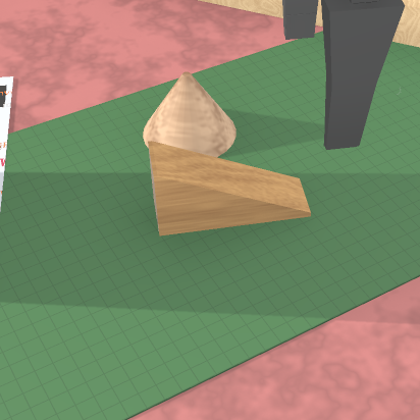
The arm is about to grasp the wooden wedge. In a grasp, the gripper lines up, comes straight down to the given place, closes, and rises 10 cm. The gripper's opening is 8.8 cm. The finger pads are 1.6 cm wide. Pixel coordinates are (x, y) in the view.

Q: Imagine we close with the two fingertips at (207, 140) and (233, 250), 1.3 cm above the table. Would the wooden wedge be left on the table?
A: No
